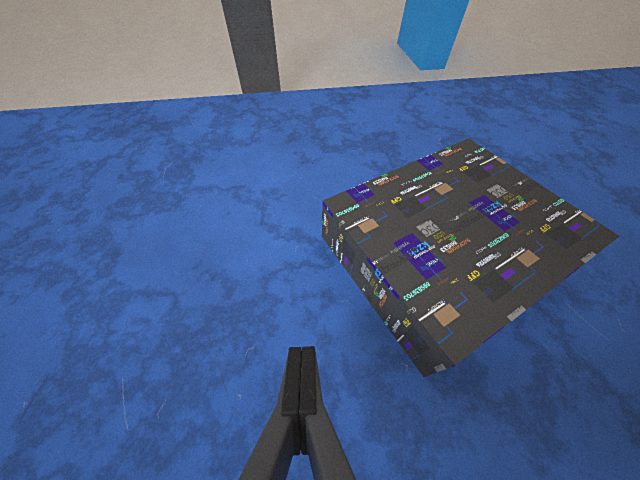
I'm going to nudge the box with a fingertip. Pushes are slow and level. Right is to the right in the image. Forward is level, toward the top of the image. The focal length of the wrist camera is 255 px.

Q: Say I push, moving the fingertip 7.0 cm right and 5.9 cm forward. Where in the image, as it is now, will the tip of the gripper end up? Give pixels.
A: (433, 245)

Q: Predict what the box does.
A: It slides along with almost no turn.

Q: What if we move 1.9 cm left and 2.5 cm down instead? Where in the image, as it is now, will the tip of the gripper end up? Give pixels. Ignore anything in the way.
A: (266, 372)

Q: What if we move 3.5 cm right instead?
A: (386, 364)

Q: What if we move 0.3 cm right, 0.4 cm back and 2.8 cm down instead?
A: (311, 382)
